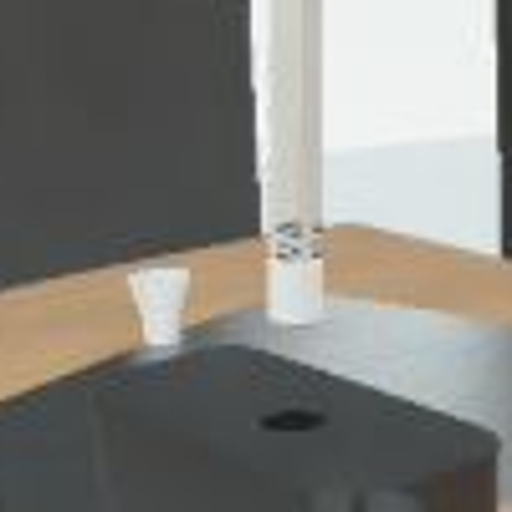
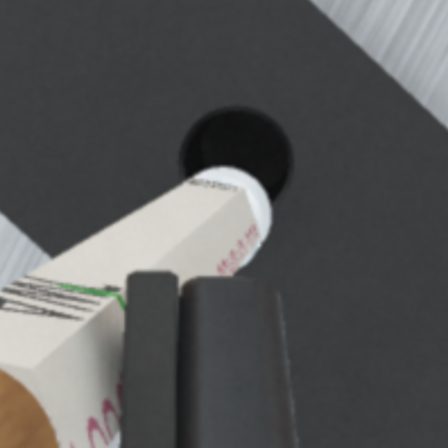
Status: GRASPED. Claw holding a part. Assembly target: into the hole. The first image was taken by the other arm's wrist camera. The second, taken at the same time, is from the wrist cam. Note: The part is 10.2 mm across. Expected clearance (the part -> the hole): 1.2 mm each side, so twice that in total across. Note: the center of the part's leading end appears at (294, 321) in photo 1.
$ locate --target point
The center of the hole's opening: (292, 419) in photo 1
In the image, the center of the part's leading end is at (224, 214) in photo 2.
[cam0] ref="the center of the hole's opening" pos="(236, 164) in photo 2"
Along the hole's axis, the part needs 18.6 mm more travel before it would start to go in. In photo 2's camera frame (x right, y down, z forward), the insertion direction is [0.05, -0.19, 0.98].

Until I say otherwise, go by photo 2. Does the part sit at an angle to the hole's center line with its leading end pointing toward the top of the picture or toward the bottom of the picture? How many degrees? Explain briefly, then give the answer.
Leading end at (224, 214)
50 mm back along its center line: (163, 270)
If it were straight, that would be at (194, 270)
The difference has a component of 0.1 px toward the top of the picture
At about 12.67 px/mm, that's 0.1 / 12.67 = 0.0 mm
Its back end leans asin(0.0 / 50) = 0° that way
Final answer: 0°
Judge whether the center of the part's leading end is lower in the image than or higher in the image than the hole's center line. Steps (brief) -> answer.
Leading end at (224, 214), hole at (236, 164)
Gap along the axis ≈ 18.6 mm
Pushed straight in, it lands at (231, 201)
Its miss has a component of 36.7 px toward the bottom of the picture
Scale that way ≈ 8.45 px/mm
Offset = 36.7 / 8.45 = 4.3 mm
Final answer: lower
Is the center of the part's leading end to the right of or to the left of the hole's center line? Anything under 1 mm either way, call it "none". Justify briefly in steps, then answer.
Leading end at (224, 214), hole at (236, 164)
Gap along the axis ≈ 18.6 mm
Pushed straight in, it lands at (231, 201)
Its miss has a component of 4.7 px to the left
Scale that way ≈ 8.4 px/mm
Offset = 4.7 / 8.4 = 0.6 mm
Final answer: none
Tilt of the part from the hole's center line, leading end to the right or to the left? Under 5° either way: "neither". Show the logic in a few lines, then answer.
Leading end at (224, 214)
50 mm back along its center line: (163, 270)
If it were straight, that would be at (194, 270)
The difference has a component of 30.9 px to the left
At about 12.7 px/mm, that's 30.9 / 12.7 = 2.4 mm
Its back end leans asin(2.4 / 50) = 3° that way, so its leading end points to the right
Final answer: neither
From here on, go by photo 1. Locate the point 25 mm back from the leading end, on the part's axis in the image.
(295, 194)
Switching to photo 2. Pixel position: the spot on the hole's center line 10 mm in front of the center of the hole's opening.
(232, 169)
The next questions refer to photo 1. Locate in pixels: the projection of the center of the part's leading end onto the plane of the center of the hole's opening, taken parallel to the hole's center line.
(299, 411)
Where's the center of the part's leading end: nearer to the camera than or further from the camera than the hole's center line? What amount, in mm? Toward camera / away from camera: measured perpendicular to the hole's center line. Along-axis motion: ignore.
4.2 mm further
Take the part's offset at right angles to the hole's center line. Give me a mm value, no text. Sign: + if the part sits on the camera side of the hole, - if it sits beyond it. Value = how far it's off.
-4.2
